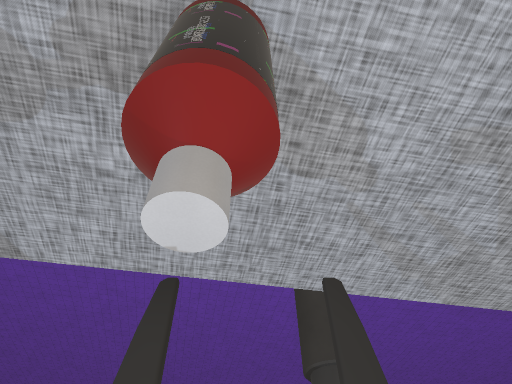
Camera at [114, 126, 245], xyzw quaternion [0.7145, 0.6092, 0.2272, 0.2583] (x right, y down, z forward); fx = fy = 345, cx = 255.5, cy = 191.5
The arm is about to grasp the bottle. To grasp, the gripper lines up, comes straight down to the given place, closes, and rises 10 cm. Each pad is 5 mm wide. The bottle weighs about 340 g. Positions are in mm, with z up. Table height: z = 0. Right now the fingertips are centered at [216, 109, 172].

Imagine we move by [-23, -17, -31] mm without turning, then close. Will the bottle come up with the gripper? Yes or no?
Yes
